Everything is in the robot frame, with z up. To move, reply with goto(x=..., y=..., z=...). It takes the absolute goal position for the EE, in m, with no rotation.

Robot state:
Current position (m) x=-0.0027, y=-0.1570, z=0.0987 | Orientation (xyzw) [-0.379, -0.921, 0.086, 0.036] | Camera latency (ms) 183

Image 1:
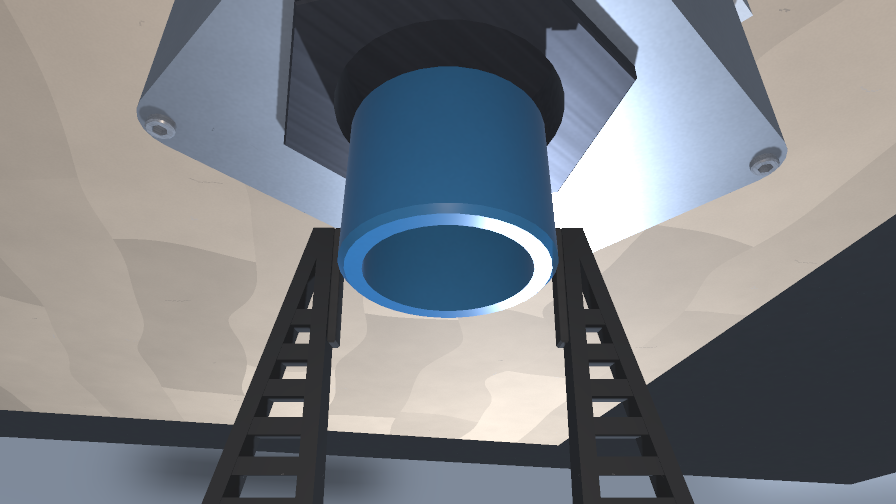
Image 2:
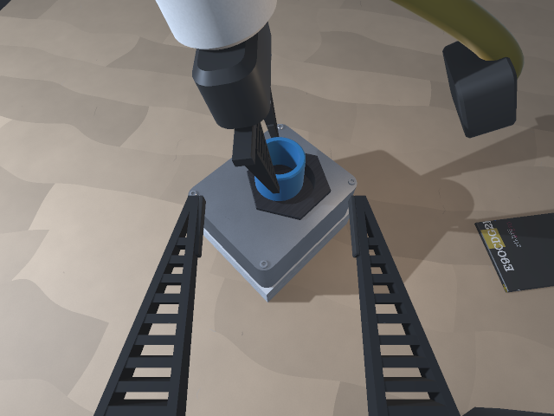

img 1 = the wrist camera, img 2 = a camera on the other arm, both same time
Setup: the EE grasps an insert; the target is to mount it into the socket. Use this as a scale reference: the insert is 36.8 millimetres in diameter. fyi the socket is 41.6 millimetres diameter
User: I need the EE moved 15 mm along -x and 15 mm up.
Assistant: goto(x=-0.0177, y=-0.1570, z=0.1137)
